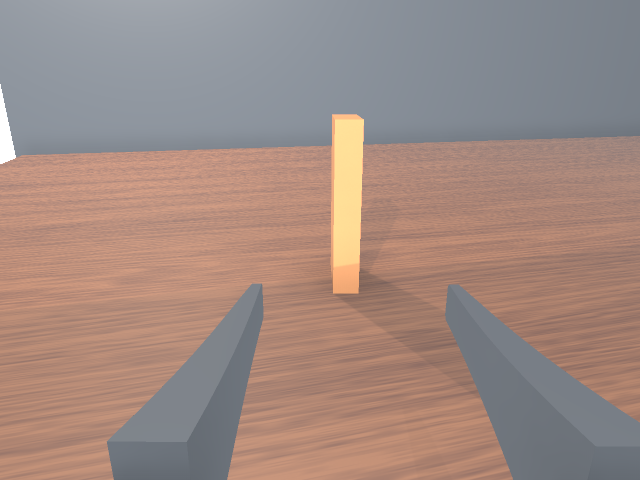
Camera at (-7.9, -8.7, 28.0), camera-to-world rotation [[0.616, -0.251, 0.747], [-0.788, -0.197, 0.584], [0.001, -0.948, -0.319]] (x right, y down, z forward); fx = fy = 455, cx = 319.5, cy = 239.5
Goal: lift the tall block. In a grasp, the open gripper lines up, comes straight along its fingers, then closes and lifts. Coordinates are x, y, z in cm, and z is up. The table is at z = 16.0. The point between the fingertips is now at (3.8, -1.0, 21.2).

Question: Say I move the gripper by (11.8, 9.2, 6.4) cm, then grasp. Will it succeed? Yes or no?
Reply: No
